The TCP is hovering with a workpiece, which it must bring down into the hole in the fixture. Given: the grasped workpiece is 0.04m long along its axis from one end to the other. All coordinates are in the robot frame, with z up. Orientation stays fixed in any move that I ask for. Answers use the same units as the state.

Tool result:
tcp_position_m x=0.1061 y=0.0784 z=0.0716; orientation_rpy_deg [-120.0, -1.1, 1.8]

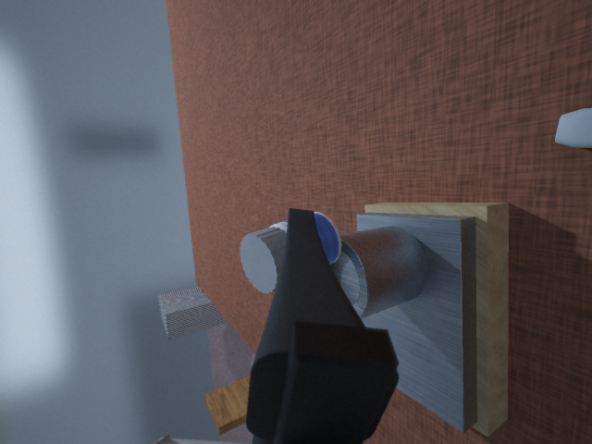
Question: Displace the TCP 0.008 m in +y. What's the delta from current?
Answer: x=0.0000 y=0.0080 z=0.0000
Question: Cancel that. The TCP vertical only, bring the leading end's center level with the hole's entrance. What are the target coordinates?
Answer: x=0.1061 y=0.0784 z=0.0670
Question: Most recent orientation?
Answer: [-120.0, -1.1, 1.8]
